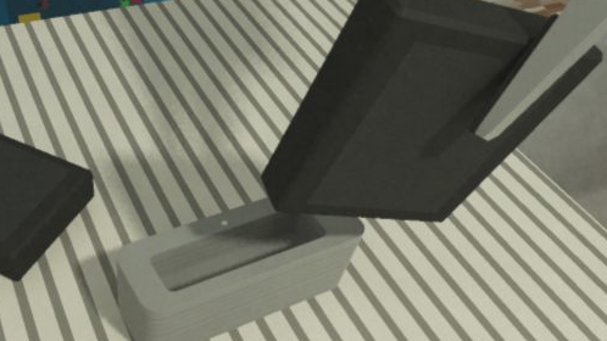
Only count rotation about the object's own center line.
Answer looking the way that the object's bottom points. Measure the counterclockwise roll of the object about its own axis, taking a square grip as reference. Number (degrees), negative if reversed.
-22.2
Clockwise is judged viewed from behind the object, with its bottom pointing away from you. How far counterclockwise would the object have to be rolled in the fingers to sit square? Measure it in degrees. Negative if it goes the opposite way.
+22.2
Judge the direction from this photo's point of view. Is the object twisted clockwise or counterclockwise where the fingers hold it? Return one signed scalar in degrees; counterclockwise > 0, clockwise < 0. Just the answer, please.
-22.2
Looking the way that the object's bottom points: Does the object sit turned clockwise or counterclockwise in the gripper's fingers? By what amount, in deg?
22.2 degrees clockwise
